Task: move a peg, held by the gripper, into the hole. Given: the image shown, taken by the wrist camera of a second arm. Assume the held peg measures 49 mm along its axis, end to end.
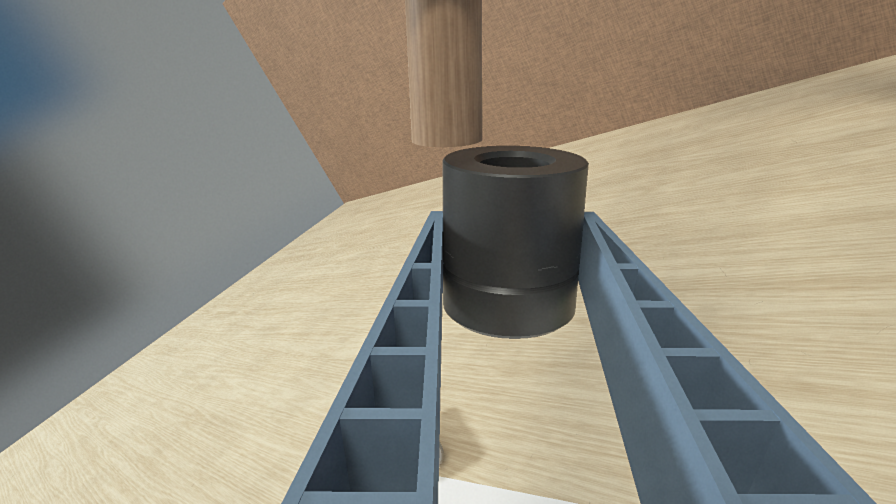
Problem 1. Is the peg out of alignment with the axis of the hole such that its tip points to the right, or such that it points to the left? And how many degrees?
1° right
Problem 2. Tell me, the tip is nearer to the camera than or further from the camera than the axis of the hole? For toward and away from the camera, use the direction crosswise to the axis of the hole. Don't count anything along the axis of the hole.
nearer
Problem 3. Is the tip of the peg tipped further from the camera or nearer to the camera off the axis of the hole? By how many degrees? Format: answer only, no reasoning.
1° further
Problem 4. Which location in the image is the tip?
[447, 140]
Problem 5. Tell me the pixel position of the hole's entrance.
[514, 158]
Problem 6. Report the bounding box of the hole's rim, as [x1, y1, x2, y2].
[479, 151, 550, 166]
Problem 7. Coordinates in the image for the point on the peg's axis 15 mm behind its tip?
[445, 60]
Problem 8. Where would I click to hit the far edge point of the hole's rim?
[513, 151]
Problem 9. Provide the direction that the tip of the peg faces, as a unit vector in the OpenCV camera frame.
[0.02, 0.93, 0.37]
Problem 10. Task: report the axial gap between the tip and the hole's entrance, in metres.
0.0042
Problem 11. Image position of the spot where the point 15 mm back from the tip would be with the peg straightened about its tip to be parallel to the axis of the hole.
[447, 60]
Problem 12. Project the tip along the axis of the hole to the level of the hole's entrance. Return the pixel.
[447, 161]
